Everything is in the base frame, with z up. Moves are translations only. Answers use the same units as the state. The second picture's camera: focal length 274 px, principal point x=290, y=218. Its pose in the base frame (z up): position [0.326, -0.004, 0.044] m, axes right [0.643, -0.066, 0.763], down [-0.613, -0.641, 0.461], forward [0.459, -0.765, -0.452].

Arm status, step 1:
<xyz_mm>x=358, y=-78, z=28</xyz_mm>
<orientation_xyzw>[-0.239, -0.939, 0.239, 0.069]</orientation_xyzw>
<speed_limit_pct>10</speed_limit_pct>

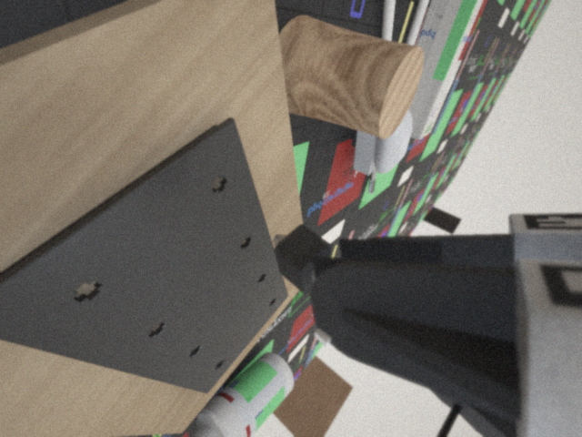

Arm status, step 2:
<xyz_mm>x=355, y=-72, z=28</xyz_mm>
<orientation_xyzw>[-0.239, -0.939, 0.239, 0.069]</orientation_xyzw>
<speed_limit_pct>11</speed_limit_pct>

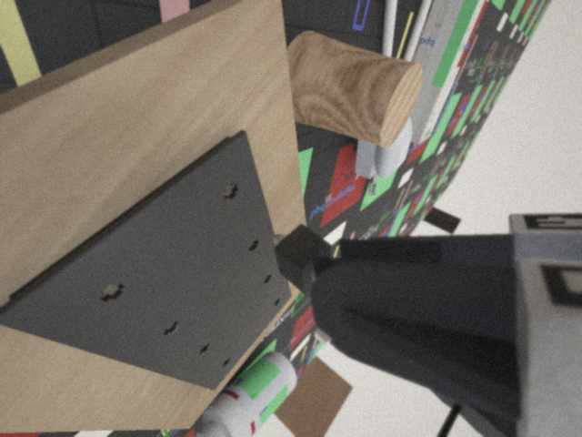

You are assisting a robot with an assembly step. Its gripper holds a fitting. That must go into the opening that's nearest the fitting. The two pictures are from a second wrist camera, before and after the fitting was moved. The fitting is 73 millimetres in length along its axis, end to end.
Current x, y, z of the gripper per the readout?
x=355, y=-72, z=28
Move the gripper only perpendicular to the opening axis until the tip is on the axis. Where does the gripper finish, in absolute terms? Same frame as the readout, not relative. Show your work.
Now at x=355, y=-72, z=28
Move by x=6, y=-1, z=0
x: 355 + 6 = 361
y: -72 - 1 = -73
z: 28 + 0 = 28
So: x=361, y=-73, z=28
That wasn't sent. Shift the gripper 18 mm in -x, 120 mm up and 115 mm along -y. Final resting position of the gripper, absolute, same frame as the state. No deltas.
x=337, y=-187, z=148
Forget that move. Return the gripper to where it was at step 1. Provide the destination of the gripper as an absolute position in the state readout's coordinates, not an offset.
x=358, y=-78, z=28
